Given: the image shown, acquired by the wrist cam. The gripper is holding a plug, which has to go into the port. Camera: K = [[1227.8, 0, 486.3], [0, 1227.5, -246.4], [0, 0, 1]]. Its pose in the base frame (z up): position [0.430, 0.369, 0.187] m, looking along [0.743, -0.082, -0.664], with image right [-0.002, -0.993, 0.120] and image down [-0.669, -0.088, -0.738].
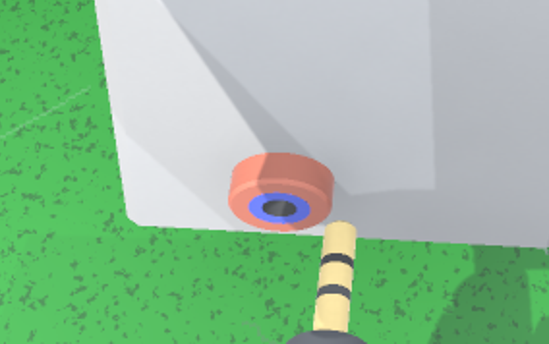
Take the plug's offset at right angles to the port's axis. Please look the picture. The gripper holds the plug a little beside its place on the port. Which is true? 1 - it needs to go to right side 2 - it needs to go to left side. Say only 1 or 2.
2
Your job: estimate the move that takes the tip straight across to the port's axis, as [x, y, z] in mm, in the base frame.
[0.0, 6.8, 0.6]
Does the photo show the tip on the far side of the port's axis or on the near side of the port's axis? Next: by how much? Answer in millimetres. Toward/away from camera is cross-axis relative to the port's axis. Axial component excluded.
0.4 mm to the far side
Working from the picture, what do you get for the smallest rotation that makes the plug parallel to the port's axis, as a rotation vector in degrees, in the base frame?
[0, -6, 1]
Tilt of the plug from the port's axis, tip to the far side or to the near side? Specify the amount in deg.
6 deg to the far side
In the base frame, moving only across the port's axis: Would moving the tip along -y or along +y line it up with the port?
+y
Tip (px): (341, 226)
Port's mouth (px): (279, 208)
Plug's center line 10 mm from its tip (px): (331, 314)
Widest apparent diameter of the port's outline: 35 px
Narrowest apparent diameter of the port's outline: 17 px
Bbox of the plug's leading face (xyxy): [329, 220, 352, 233]
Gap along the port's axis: 1.4 mm
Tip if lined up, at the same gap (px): (277, 220)
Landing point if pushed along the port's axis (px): (342, 214)
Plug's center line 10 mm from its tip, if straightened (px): (332, 319)
